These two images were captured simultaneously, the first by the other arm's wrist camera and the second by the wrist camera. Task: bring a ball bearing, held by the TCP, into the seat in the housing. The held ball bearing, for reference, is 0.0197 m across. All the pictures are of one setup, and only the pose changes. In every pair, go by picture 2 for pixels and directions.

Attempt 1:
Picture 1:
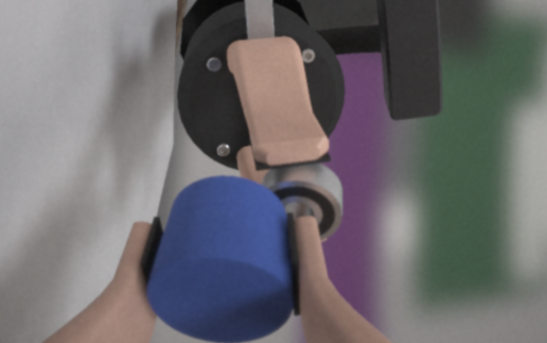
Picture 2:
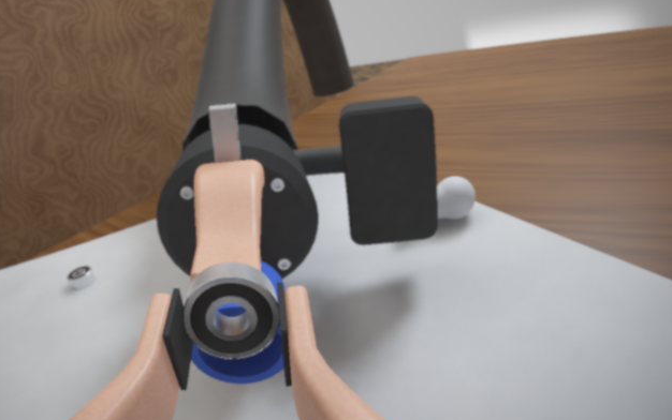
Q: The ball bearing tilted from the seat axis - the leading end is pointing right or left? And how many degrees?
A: Left, 1°

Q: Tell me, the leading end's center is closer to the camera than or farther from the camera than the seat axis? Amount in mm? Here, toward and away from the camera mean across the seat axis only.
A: Closer, 15 mm

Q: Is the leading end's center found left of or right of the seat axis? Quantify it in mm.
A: Left, 2 mm

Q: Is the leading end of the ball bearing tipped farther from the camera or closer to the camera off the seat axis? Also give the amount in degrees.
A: Farther, 10°

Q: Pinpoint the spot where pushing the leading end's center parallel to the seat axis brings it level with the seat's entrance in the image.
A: [231, 298]

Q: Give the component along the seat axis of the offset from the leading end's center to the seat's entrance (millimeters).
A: 2 mm

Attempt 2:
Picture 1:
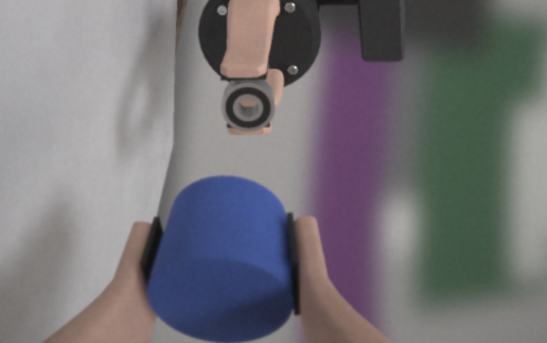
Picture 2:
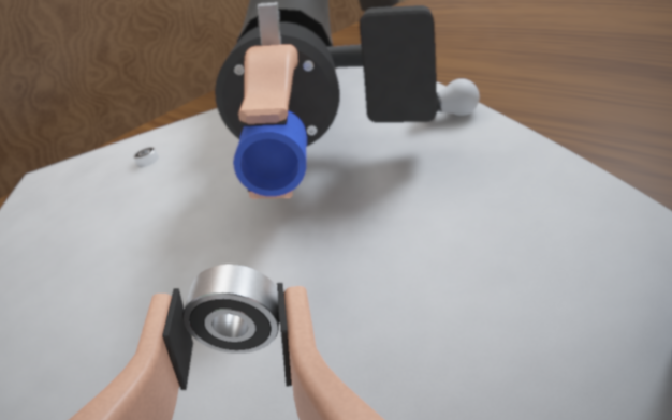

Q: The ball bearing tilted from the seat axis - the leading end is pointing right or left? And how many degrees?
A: Left, 1°

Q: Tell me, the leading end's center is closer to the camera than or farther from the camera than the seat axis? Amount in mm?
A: Closer, 1 mm

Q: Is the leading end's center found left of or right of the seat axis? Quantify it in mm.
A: Left, 3 mm

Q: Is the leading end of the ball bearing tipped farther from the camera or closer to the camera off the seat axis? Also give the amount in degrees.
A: 0°

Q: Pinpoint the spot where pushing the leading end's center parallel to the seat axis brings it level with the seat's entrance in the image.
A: [263, 161]

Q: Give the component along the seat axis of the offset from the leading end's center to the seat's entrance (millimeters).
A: 66 mm

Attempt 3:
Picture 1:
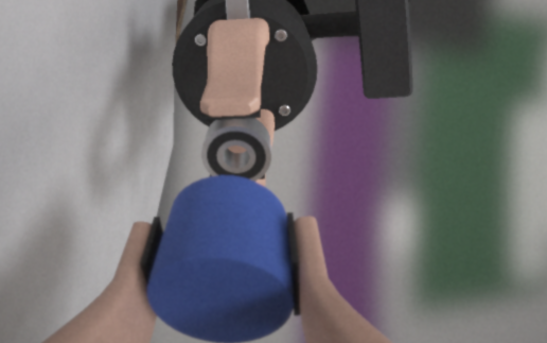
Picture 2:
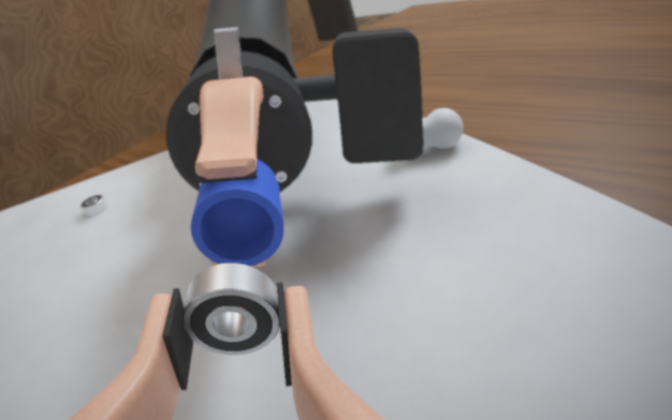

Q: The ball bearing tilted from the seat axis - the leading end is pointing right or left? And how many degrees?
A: 0°

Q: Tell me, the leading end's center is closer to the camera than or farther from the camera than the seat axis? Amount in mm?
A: 0 mm

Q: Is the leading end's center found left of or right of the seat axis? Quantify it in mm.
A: 0 mm

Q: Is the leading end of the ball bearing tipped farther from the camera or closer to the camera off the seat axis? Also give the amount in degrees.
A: 0°

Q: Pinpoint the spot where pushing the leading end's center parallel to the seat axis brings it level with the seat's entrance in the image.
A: [236, 230]

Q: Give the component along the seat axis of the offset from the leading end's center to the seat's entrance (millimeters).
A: 29 mm
